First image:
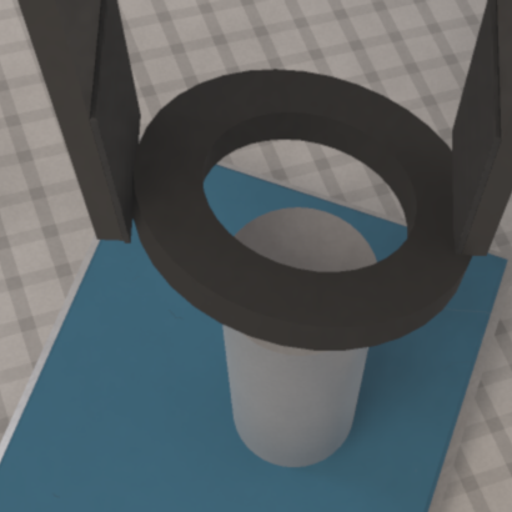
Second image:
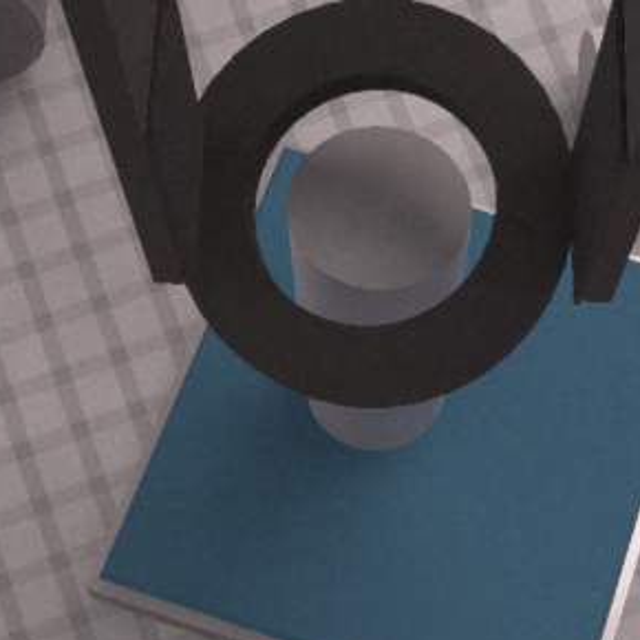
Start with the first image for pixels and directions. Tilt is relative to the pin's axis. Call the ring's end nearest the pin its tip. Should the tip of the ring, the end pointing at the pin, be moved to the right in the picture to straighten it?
Yes

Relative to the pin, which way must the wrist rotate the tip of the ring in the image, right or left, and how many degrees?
Right, 8 degrees

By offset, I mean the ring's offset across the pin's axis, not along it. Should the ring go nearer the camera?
Yes

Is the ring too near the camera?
No

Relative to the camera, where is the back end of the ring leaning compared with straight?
Away from the camera

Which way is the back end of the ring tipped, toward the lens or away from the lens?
Away from the lens
